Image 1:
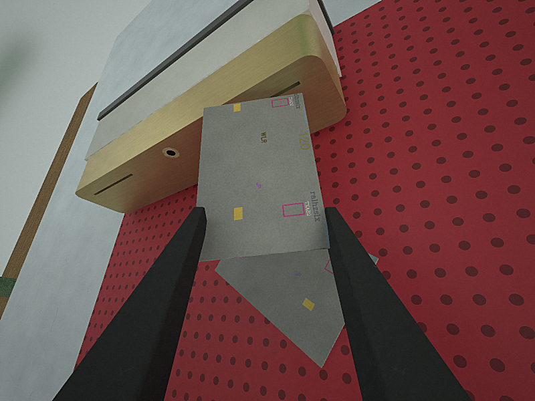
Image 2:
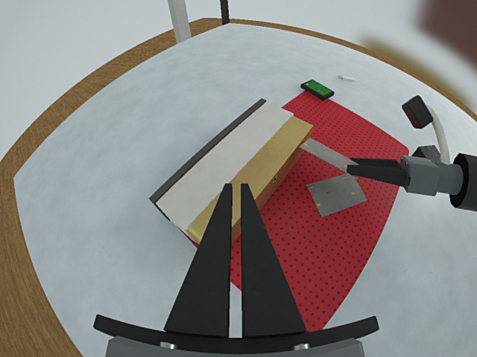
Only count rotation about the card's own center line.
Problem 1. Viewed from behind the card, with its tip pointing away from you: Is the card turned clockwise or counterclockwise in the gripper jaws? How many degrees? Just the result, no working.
Counterclockwise, 8°
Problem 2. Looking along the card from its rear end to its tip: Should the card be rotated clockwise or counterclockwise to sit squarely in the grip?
Clockwise
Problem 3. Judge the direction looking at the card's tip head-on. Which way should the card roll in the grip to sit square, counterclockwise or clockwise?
Counterclockwise
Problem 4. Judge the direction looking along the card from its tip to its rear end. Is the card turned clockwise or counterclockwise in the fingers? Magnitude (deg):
Clockwise, 8°
